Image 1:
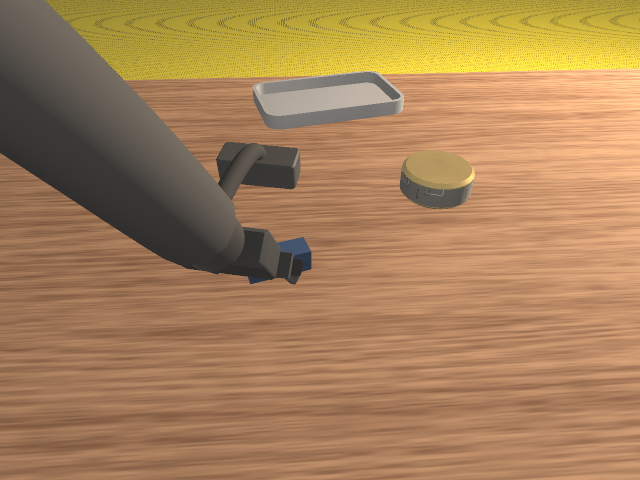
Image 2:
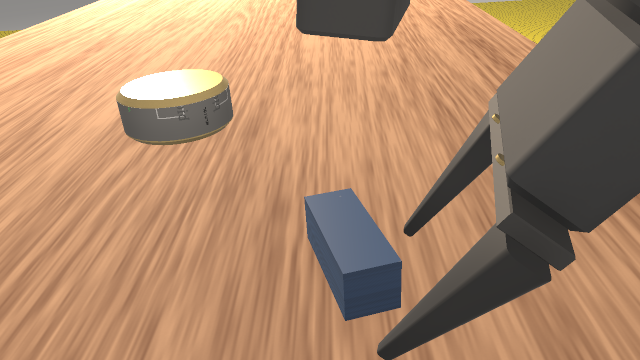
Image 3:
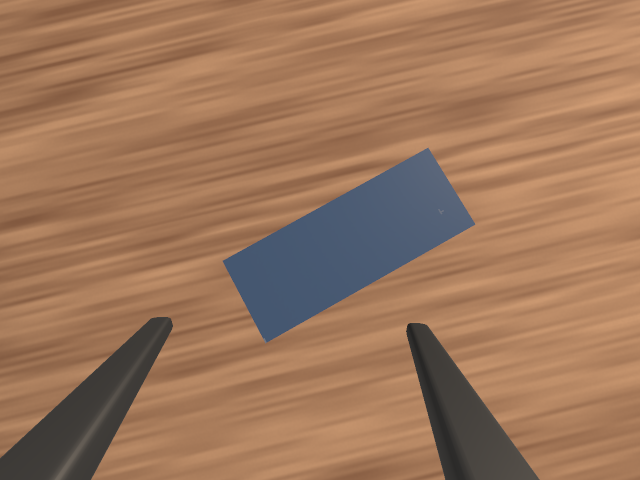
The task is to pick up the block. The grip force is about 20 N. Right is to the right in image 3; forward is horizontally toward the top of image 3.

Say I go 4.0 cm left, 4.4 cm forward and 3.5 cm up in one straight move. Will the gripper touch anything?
Yes.
